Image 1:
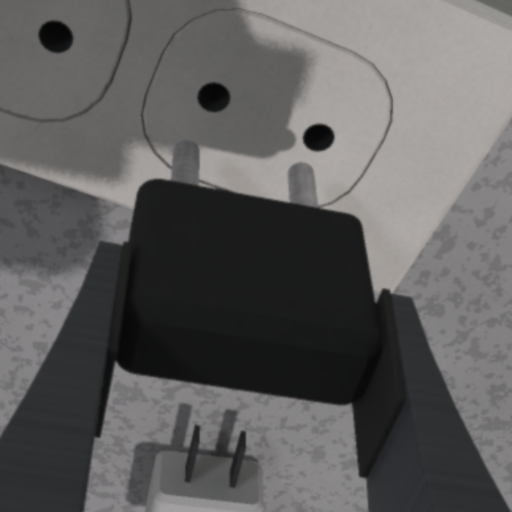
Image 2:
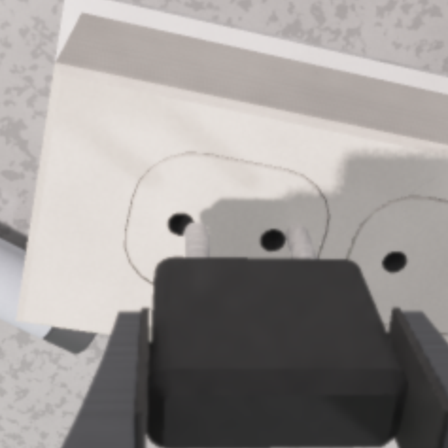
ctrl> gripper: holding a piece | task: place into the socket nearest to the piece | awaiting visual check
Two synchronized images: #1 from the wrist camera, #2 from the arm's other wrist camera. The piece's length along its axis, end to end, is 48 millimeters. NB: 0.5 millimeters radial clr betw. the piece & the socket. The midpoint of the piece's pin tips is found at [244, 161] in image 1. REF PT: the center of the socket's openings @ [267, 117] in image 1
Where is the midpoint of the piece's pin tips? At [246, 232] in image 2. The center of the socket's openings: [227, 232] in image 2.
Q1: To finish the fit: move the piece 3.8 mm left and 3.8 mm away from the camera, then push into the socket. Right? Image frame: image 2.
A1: No. Turn the piece 10° clockwise, as seen from its back end. Then make that move, and guide it straight in.
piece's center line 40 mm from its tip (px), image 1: [248, 322]
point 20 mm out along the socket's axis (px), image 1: [270, 184]
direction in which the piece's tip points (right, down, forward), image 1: [-0.01, -0.68, 0.73]
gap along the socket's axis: 7.4 mm
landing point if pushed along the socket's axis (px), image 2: [243, 213]
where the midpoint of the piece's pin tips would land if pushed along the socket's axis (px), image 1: [243, 137]
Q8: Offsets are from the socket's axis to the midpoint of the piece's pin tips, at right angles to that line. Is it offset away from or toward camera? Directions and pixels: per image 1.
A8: Away
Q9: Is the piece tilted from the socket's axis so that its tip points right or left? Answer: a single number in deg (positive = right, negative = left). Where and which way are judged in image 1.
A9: 0
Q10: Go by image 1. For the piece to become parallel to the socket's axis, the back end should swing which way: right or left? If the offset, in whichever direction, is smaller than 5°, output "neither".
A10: neither
